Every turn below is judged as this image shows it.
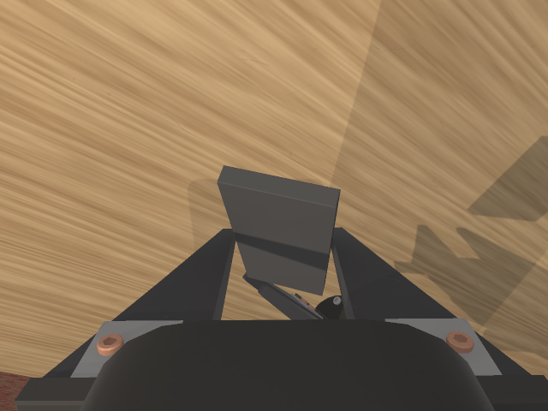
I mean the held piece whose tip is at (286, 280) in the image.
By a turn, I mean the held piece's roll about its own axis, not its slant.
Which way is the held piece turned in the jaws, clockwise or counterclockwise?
clockwise

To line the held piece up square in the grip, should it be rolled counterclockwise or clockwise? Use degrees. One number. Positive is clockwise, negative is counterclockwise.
-16
